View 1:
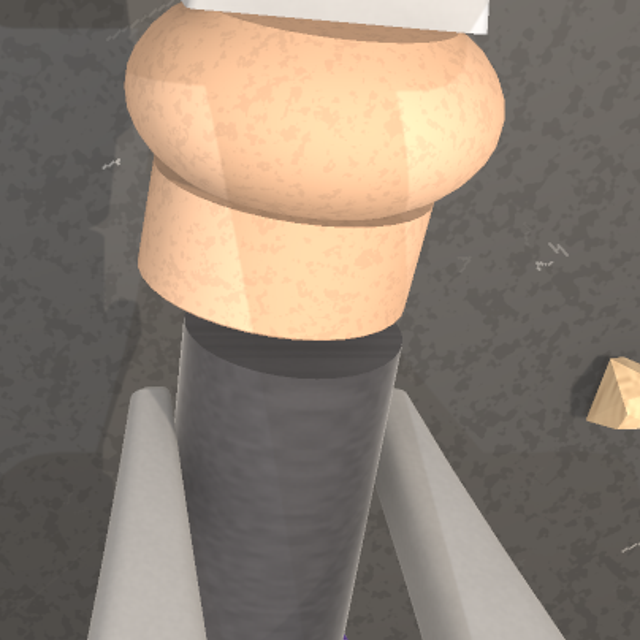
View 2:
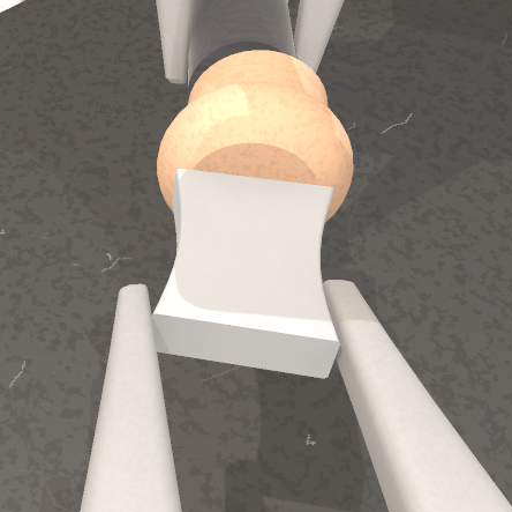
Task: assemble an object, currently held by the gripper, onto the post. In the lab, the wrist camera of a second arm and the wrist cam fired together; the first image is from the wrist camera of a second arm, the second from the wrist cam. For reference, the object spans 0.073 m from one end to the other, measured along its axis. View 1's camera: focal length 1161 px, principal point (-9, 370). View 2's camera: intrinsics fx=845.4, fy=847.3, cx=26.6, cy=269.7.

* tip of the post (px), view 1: (291, 325)
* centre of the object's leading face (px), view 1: (268, 280)
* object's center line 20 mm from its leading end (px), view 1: (303, 118)
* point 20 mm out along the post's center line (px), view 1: (314, 168)
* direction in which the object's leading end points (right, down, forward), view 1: [-0.08, 0.87, 0.48]
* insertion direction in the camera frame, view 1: [0.00, 0.87, 0.50]
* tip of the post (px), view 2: (243, 90)
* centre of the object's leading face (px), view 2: (256, 109)
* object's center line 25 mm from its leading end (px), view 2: (251, 176)
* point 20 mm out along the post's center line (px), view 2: (246, 140)
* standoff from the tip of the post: 5.2 mm
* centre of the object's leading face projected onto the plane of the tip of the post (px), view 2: (255, 97)
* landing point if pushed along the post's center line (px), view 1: (263, 319)

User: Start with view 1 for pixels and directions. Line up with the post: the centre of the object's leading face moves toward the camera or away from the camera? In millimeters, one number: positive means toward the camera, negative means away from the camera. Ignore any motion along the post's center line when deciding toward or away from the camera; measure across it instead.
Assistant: 0.8

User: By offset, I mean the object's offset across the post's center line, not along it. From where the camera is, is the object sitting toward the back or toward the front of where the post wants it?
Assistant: back

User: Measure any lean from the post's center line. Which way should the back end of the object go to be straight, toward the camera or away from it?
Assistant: Toward the camera, by 2°.

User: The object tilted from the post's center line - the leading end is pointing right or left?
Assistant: left

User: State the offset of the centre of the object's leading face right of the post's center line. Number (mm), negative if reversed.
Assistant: -3.4
